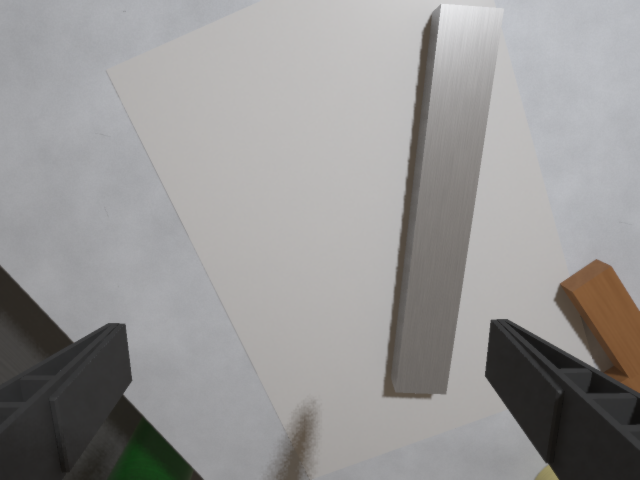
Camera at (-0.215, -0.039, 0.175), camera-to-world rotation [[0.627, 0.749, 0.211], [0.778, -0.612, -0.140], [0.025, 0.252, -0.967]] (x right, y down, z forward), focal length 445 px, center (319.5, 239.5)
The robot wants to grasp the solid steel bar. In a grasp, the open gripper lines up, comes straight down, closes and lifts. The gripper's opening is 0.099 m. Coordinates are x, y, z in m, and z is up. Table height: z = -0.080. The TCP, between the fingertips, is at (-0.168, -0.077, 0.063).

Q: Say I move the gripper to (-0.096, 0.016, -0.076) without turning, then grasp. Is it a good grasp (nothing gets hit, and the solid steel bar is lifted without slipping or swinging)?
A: No.
